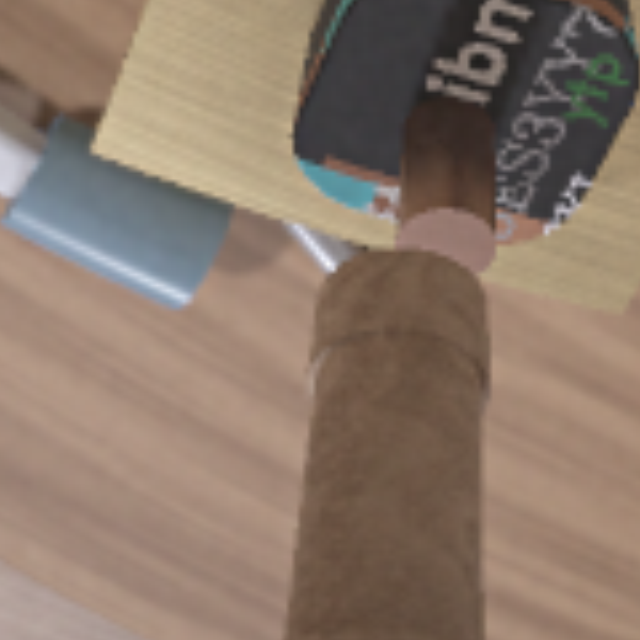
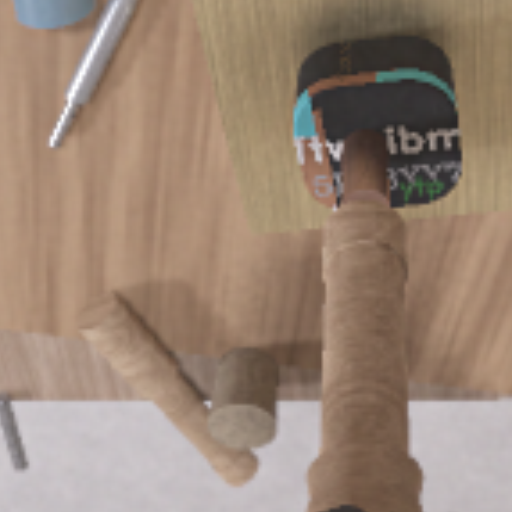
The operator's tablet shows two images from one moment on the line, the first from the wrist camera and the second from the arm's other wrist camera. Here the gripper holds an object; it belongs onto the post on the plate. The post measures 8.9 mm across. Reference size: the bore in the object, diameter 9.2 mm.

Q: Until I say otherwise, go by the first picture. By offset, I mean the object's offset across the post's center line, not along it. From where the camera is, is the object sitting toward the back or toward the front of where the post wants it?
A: front
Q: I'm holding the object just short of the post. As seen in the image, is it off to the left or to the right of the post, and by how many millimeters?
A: To the left, 3.5 mm
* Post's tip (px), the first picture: (446,246)
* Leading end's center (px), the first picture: (402,307)
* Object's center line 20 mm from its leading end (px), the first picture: (393,470)
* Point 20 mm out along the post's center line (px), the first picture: (443,392)
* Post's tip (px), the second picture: (365,208)
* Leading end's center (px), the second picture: (365,231)
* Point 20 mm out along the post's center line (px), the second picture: (365,283)
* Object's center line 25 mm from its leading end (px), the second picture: (365,335)
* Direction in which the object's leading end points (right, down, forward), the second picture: [0.01, -0.71, 0.70]
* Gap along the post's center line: 11.0 mm
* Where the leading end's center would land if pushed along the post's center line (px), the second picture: (365,191)
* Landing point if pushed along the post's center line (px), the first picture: (406,231)
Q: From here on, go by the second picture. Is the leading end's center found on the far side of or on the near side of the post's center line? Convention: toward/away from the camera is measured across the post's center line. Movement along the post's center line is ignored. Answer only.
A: Near side
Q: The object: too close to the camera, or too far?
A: Too close
